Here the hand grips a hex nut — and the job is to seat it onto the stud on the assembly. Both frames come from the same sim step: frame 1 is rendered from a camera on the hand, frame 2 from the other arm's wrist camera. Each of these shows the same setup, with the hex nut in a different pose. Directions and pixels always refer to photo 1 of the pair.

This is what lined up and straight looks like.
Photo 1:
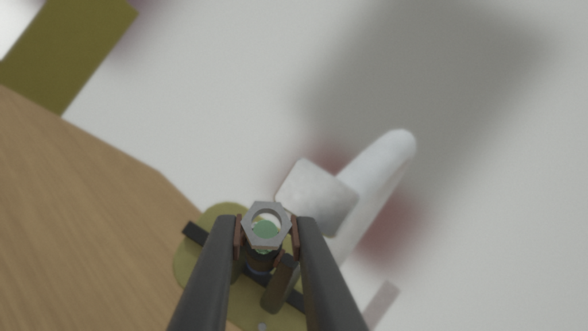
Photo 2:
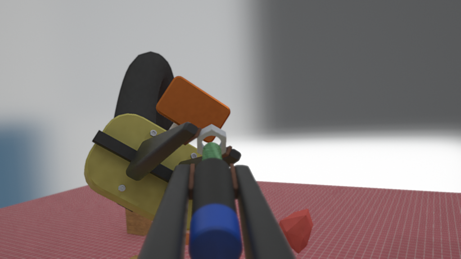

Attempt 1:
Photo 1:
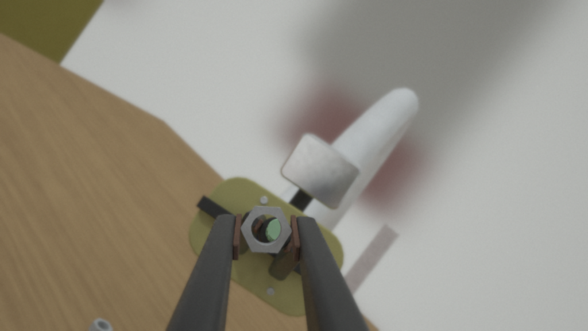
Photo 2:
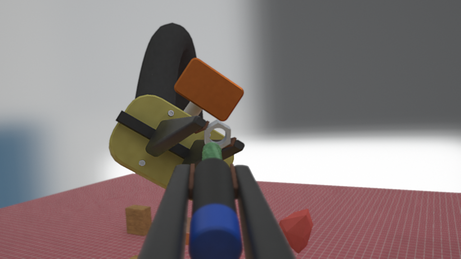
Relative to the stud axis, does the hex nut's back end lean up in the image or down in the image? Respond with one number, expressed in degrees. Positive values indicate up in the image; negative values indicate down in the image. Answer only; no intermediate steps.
-7
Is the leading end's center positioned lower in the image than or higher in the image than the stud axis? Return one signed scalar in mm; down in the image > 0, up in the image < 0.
+1.3
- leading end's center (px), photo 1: (265, 228)

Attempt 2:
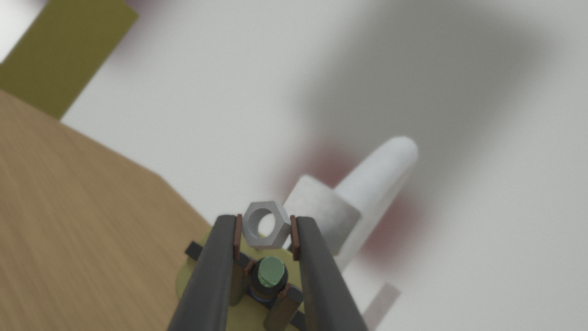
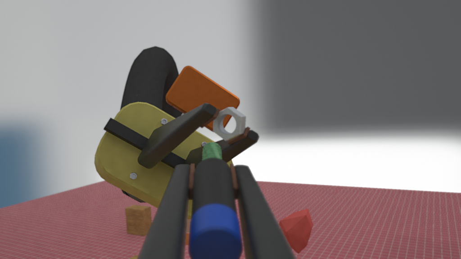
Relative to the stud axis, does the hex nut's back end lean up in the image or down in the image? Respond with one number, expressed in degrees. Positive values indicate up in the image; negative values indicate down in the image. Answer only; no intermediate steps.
+1
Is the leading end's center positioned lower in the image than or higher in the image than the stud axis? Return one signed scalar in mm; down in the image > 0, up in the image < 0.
-11.1
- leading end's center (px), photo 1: (271, 228)

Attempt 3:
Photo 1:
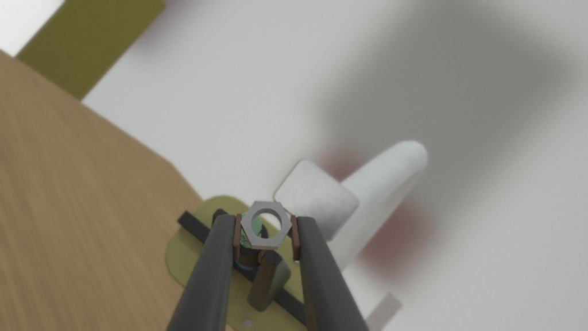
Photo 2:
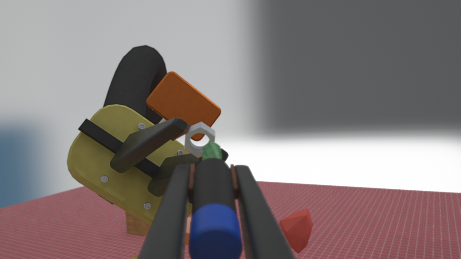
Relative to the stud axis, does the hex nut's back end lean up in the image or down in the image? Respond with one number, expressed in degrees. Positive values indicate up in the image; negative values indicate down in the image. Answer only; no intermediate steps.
0
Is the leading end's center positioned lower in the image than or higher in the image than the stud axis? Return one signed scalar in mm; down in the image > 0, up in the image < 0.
+2.0
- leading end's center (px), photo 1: (265, 227)

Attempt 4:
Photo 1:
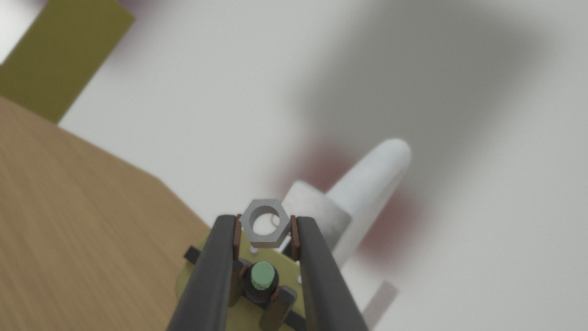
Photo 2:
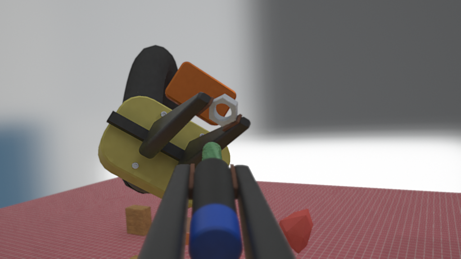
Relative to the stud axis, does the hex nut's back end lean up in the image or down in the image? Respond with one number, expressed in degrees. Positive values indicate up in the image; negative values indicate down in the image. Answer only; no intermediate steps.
+7
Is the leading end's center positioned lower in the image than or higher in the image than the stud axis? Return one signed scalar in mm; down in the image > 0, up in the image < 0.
-11.0
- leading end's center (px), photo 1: (267, 227)

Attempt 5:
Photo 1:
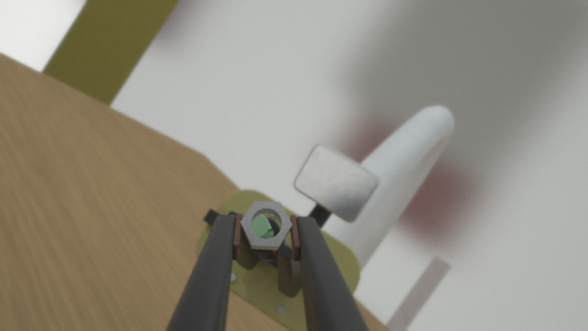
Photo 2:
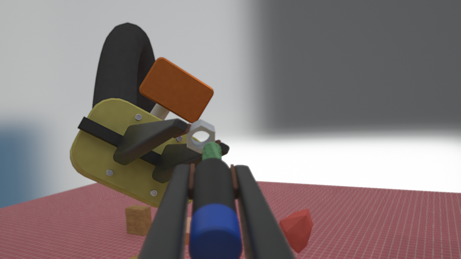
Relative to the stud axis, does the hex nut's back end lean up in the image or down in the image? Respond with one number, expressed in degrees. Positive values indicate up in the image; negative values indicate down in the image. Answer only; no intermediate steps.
+3
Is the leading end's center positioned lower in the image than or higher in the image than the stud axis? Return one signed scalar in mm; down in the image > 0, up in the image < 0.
+2.6
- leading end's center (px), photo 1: (265, 227)
